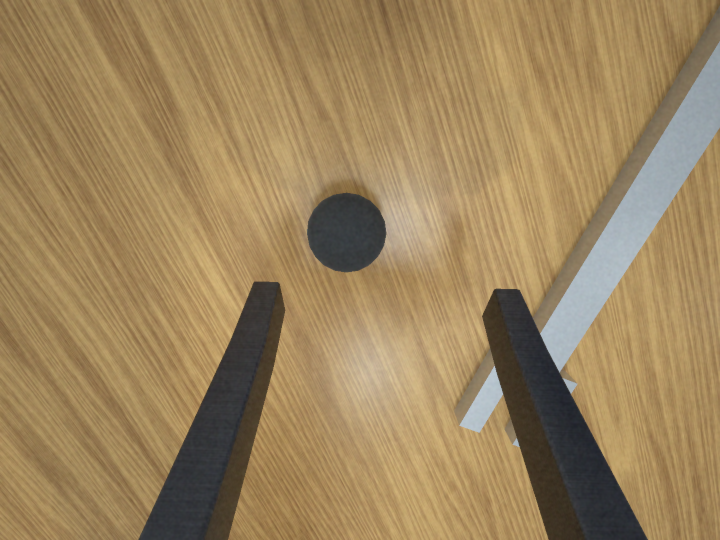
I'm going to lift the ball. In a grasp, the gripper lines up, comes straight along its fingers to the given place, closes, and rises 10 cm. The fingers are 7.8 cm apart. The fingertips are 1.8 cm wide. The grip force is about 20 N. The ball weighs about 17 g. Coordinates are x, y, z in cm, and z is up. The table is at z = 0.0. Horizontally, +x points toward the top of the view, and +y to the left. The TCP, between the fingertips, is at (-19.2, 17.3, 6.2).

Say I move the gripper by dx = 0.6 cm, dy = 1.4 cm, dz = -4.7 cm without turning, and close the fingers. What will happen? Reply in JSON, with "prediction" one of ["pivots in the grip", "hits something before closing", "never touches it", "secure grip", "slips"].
{"prediction": "secure grip"}

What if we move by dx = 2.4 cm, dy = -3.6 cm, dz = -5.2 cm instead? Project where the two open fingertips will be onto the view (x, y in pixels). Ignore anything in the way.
(373, 215) and (529, 220)

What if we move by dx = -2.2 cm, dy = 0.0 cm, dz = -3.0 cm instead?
(299, 317) and (462, 322)

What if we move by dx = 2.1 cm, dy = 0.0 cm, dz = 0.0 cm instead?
(279, 244) and (493, 250)

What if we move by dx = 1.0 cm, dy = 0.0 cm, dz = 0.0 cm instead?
(281, 272) and (490, 279)

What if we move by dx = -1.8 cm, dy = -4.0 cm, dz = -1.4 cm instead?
(384, 325) and (565, 331)

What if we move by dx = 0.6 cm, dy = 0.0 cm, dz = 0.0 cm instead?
(281, 281) and (489, 287)
